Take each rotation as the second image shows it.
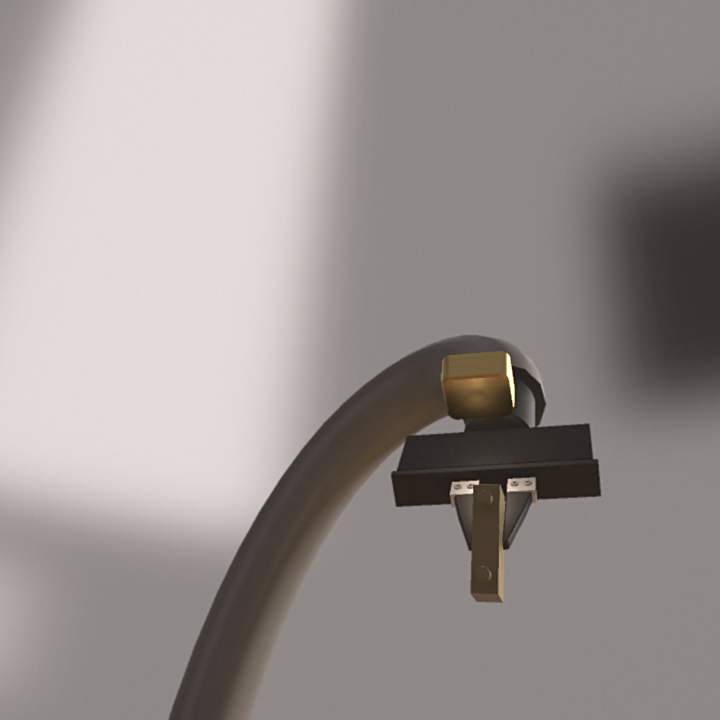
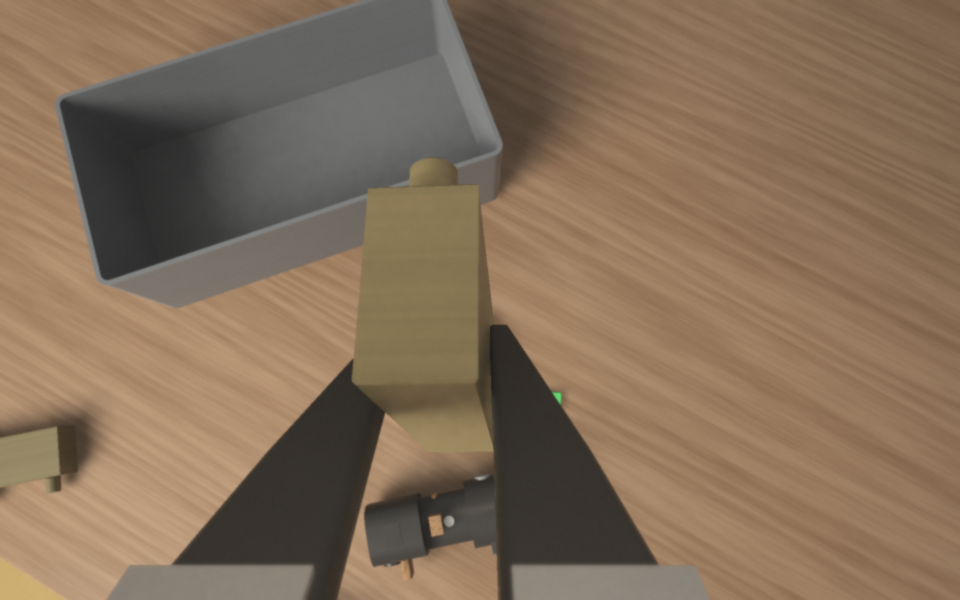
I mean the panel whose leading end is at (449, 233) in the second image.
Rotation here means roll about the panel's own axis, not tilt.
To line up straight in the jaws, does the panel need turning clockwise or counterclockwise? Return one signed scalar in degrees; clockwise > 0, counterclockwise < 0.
4

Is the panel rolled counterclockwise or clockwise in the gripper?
Counterclockwise
